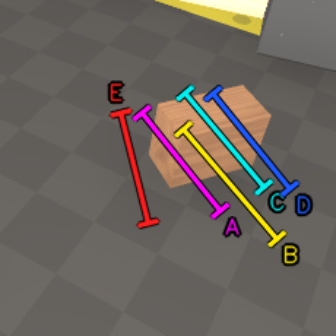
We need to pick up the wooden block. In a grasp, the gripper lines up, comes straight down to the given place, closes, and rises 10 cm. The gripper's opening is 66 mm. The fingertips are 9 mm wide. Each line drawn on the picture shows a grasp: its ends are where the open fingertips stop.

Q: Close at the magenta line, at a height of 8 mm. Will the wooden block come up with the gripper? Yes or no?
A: Yes
